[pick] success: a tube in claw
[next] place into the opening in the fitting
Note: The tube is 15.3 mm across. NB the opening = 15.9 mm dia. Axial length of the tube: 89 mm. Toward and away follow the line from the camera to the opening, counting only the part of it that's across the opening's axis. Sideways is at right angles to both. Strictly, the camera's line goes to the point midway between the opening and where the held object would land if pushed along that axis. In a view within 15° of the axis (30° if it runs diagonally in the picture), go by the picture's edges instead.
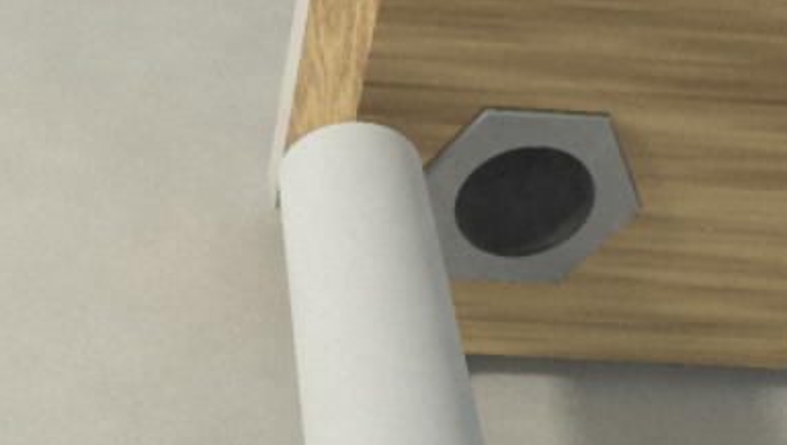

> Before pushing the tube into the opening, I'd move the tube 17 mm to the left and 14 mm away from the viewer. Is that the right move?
Not yet. That move goes the wrong way. Tilt the tube's rear end 5 degrees to the right and 7 degrees toward the viewer, pivoting on its tip. Shift the tube 17 mm to the right and 14 mm away from the viewer. Then guide it straight in.
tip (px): (349, 173)
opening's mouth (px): (524, 203)
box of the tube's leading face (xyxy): [278, 122, 421, 221]
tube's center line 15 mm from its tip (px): (367, 286)
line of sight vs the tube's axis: 47 degrees
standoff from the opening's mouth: 3 mm
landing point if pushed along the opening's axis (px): (344, 154)
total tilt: 9 degrees
